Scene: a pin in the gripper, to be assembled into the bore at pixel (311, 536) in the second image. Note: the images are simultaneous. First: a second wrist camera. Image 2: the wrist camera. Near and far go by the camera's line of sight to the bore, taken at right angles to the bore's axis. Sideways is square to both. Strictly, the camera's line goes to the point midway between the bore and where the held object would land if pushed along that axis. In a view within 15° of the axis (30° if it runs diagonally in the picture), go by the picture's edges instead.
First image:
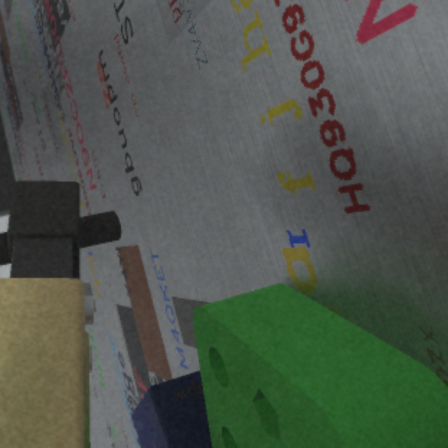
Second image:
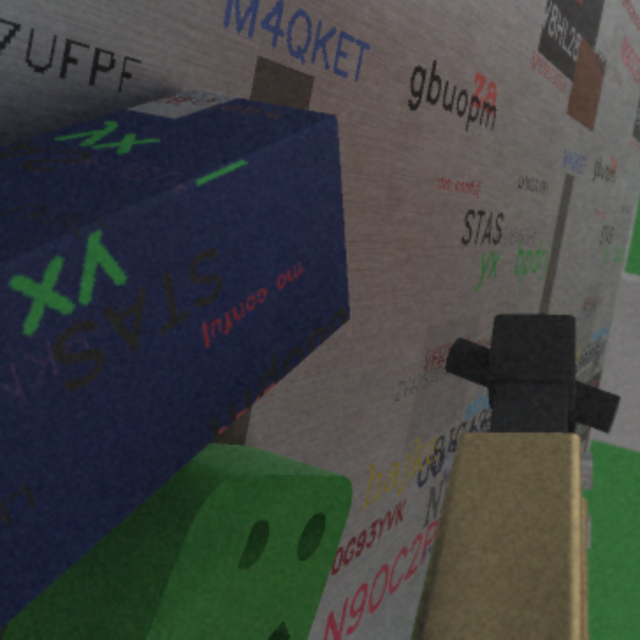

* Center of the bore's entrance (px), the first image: [218, 366]
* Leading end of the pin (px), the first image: [115, 225]
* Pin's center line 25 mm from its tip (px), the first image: [15, 246]
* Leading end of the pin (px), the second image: [453, 354]
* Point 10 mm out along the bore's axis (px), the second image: [367, 555]
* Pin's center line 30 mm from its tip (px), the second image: [597, 408]
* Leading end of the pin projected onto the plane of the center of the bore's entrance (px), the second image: [426, 347]
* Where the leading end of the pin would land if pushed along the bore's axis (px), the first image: [138, 219]
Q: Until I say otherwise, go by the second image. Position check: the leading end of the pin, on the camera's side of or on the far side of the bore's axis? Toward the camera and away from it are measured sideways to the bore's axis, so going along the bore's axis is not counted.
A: Far side
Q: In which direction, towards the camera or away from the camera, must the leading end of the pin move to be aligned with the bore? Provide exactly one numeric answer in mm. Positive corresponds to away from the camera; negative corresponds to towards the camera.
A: -18.8
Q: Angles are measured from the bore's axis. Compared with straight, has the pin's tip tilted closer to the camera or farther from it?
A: Closer to the camera.
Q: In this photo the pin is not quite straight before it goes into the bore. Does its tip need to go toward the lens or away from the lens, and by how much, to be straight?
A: Away from the lens, 4°
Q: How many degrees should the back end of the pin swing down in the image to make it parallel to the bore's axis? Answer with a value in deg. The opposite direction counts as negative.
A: -5
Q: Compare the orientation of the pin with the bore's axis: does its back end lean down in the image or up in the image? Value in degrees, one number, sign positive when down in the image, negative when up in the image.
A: +5
